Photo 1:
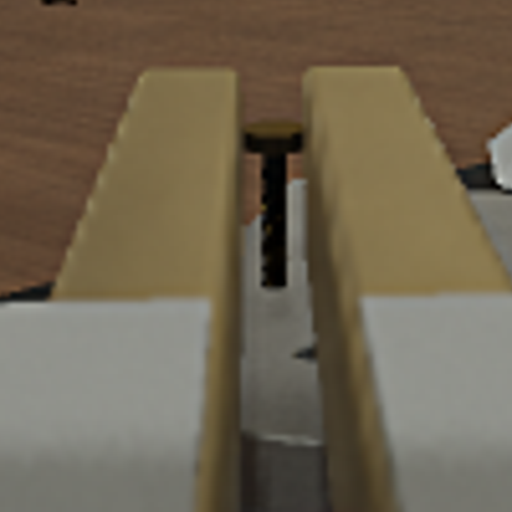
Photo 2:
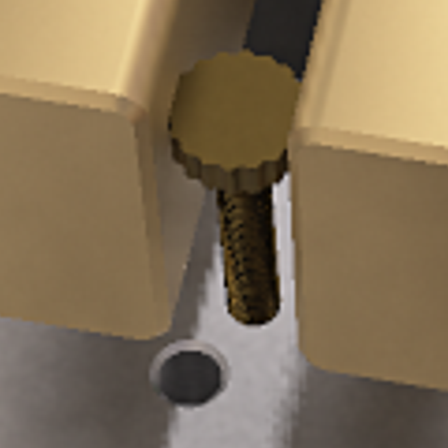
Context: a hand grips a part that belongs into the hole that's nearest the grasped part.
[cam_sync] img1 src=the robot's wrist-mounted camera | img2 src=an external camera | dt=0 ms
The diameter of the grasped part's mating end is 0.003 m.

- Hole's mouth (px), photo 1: [310, 351]
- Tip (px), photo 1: [274, 286]
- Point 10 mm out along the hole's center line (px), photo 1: [309, 268]
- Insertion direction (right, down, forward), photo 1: [0.01, 0.98, 0.20]
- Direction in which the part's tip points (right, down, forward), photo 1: [0.00, 0.98, 0.20]
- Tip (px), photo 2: [254, 305]
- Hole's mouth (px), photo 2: [189, 373]
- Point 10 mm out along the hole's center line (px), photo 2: [180, 278]
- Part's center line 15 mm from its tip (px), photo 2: [240, 147]
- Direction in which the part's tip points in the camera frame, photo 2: [0.00, 0.47, 0.88]
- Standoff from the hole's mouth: 8.1 mm
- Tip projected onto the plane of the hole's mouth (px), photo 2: [259, 381]
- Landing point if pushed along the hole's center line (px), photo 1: [275, 353]

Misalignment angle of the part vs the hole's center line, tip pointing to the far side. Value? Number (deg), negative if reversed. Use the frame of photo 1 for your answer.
0

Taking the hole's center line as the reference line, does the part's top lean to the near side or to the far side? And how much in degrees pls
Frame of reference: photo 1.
0 degrees

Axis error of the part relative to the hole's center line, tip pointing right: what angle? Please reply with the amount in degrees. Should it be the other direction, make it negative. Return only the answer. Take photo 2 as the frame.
1

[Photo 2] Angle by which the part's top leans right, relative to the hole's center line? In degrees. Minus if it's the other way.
-1
